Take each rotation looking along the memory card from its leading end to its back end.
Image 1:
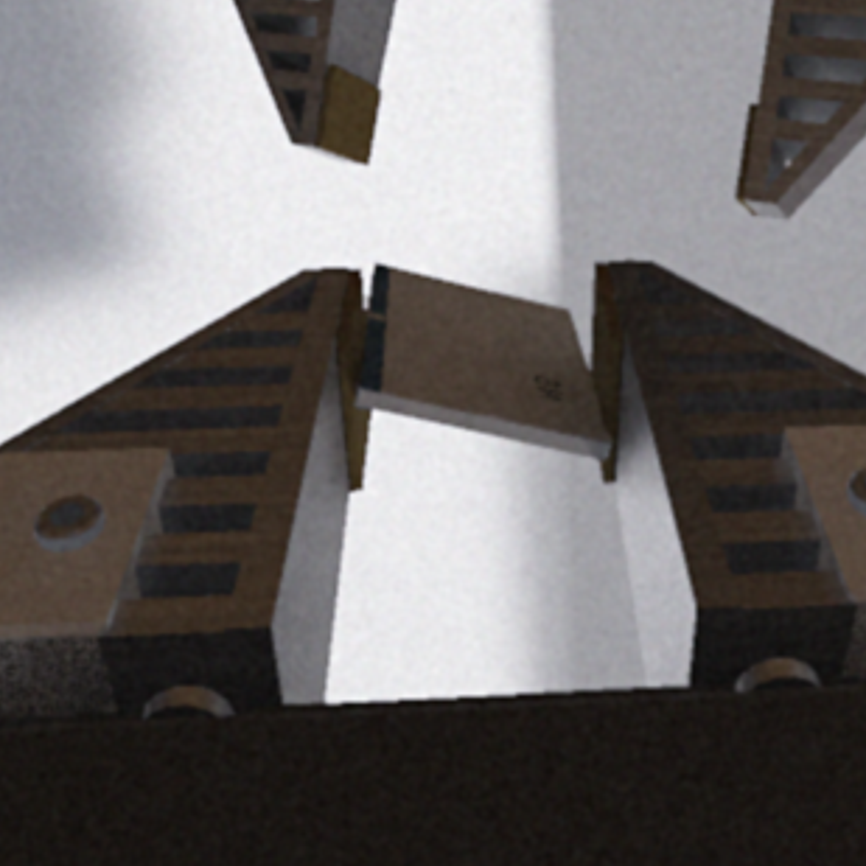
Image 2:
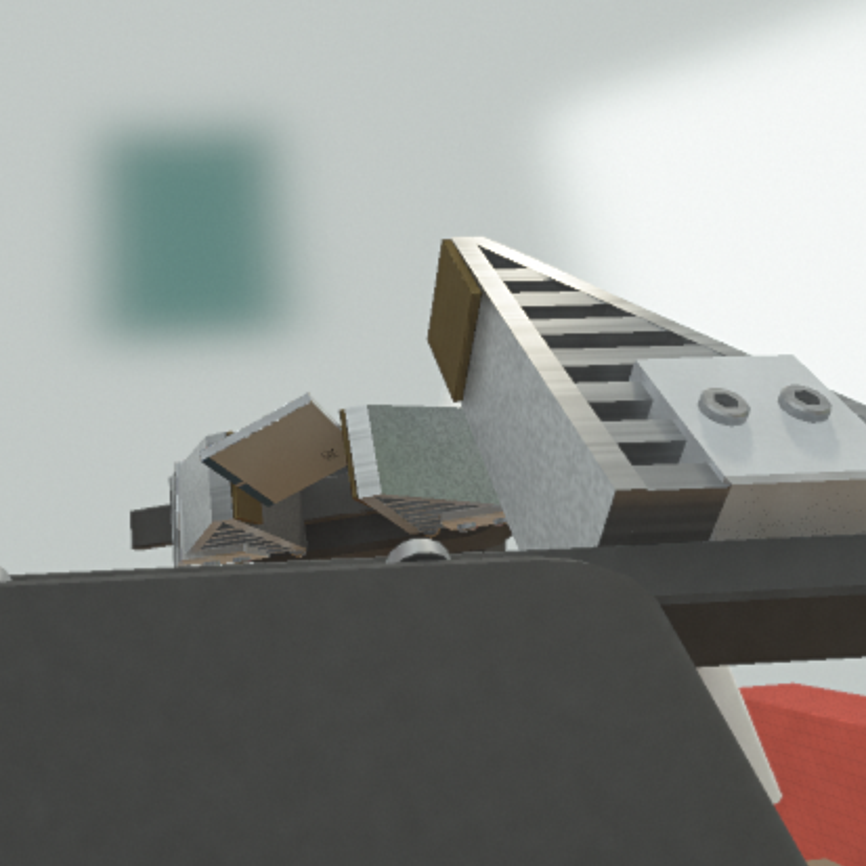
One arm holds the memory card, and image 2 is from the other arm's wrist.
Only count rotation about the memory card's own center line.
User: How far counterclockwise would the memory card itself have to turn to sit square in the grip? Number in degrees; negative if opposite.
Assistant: -17
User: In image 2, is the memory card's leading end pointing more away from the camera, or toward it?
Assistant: Toward
